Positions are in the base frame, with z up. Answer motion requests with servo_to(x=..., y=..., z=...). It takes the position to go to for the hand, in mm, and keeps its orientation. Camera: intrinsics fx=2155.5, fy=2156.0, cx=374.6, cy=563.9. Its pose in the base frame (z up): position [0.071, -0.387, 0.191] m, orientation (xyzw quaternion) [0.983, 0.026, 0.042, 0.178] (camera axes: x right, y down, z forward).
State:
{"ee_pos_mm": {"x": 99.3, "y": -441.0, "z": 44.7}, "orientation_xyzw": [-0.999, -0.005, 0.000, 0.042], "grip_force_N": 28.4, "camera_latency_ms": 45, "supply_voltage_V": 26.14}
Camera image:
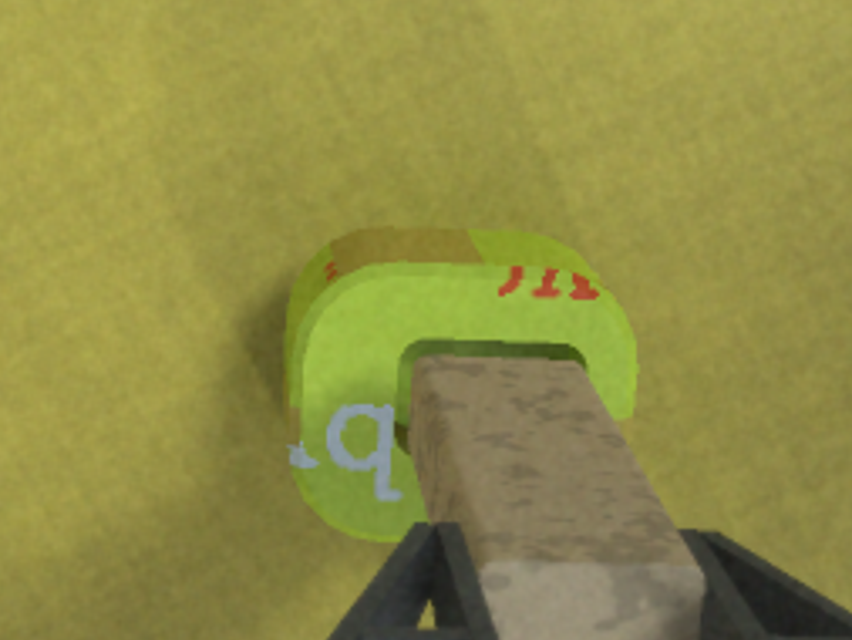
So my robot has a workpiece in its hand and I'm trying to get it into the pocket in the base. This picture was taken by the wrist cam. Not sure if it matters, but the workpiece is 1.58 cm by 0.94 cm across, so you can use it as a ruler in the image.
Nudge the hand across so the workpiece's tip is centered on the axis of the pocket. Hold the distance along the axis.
servo_to(x=100.6, y=-444.0, z=44.7)
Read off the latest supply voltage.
26.14 V
